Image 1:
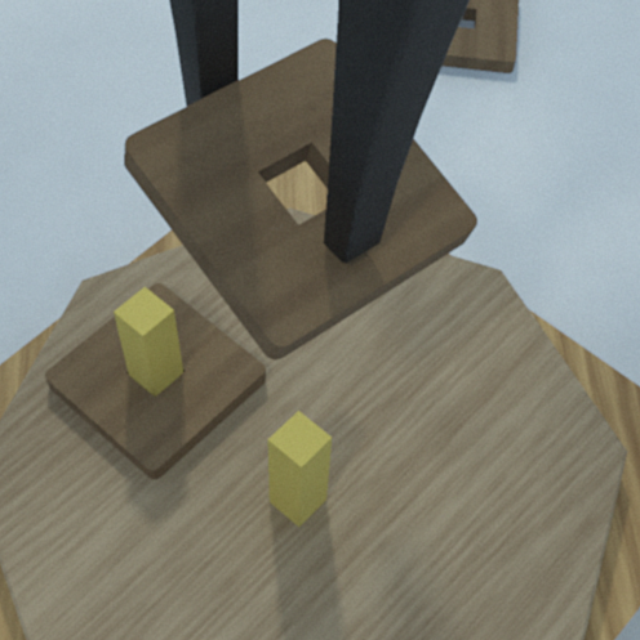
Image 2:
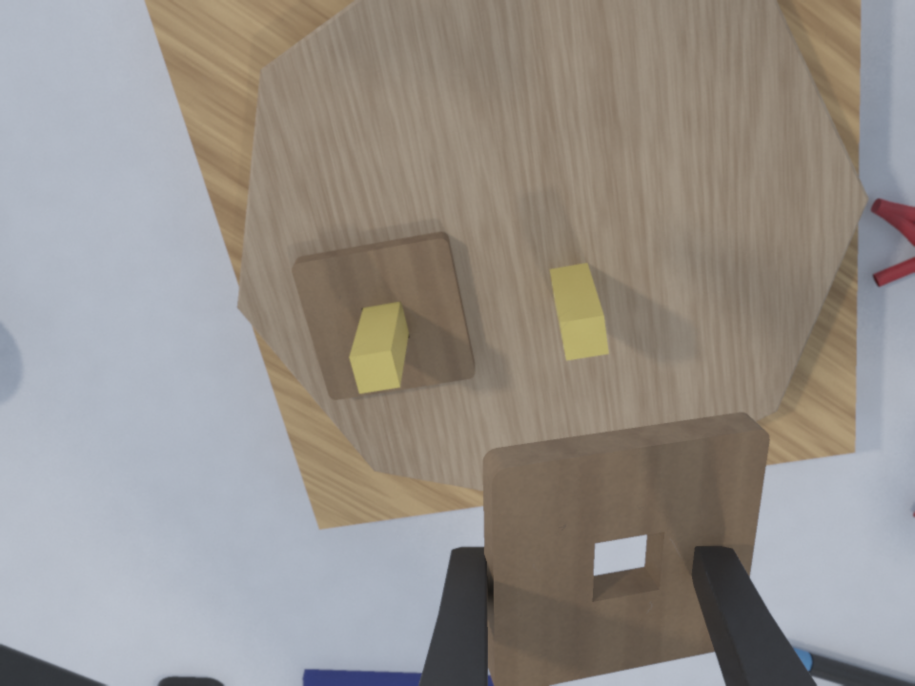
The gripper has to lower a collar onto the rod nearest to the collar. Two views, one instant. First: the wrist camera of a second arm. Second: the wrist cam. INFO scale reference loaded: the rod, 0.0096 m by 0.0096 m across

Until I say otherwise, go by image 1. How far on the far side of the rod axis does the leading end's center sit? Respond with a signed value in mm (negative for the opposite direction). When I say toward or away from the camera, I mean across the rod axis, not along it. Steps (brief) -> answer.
Image 1: leading end at (298, 200), rod at (300, 438)
Image 2: leading end at (613, 544), rod at (584, 338)
Let g be the gap along the axis, d the offset away from image 1's camera, and s the offset to the right in image 1
s ≈ -1.3 mm
In image 1 it looks 37.0 mm out along the axis: 0.47 g + 0.88 d + 0.01 s = 37.0
In image 2 it looks 30.7 mm out along the axis: 0.46 g - 0.72 d - 0.52 s = 30.7
Solving: g = 71.4 mm, d = 3.9 mm
Answer: +3.9
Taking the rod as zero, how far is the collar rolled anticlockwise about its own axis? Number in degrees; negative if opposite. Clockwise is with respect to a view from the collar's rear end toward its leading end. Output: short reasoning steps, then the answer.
Across its leading end, its midline runs from (224, 105) to (375, 299)
Matched to the rod, that would run from (208, 115) to (391, 288)
So it's rolled about 10° clockwise
Answer: -10
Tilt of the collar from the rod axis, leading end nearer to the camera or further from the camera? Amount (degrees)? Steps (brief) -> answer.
Leading end at (298, 200)
10 mm back along its center line: (311, 166)
If it were straight, that would be at (299, 155)
The difference has a component of 8.7 px nearer to the camera
At about 5.1 px/mm, that's 8.7 / 5.1 = 1.7 mm
Its rear end leans asin(1.7 / 10) = 10° that way, so its leading end points further from the camera
Answer: 10° further
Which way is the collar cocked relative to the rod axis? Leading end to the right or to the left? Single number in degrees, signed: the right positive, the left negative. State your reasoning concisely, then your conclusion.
Leading end at (298, 200)
10 mm back along its center line: (311, 166)
If it were straight, that would be at (299, 155)
The difference has a component of 11.9 px to the right
At about 6.8 px/mm, that's 11.9 / 6.8 = 1.8 mm
Its rear end leans asin(1.8 / 10) = 10° that way, so its leading end points to the left
Answer: -10
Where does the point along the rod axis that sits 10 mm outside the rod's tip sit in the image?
(300, 415)
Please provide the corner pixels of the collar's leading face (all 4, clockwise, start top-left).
(118, 160), (322, 55), (471, 239), (271, 365)
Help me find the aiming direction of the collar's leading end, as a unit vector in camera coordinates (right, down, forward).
[-0.20, 0.34, 0.92]
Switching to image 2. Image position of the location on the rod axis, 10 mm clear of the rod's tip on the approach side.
(590, 359)
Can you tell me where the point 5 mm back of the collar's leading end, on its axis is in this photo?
(627, 565)
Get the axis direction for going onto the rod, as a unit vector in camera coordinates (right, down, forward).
[0.02, -0.45, 0.89]
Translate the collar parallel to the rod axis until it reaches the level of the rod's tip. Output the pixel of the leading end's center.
(568, 333)
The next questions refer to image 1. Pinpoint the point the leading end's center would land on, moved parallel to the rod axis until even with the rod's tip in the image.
(294, 422)
